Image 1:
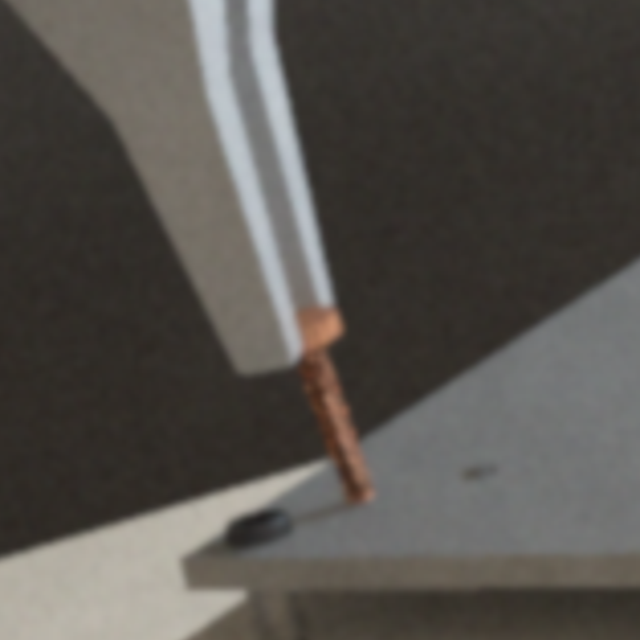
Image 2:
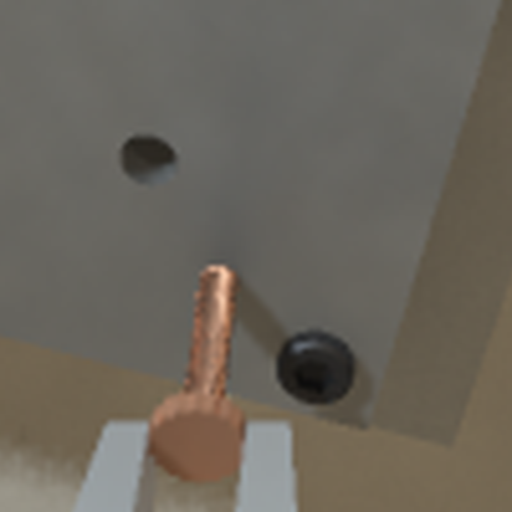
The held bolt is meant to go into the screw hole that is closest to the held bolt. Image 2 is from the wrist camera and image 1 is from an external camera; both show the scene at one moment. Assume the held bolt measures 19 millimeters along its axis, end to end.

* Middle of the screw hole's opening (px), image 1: (475, 473)
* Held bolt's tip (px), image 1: (360, 498)
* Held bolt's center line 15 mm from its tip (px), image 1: (312, 360)
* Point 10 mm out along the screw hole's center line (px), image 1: (456, 377)
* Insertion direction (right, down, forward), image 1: [0.14, 0.96, 0.23]
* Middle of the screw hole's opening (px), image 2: (148, 160)
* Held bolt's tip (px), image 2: (219, 279)
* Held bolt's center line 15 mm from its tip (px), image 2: (202, 407)
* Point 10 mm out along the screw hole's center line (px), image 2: (121, 230)
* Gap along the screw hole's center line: 0.03 cm
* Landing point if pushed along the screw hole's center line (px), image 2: (220, 277)
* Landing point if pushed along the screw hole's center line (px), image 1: (361, 501)

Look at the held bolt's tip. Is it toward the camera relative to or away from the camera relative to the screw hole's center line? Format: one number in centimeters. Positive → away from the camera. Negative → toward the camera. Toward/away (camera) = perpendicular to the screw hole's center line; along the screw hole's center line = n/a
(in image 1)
-0.09

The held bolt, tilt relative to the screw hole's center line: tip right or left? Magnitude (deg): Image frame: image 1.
Right, 7°

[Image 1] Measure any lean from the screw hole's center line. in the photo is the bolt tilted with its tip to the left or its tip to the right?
right

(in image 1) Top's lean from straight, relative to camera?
2° toward the camera.

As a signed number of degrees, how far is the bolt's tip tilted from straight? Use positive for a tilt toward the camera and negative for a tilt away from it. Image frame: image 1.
-2°
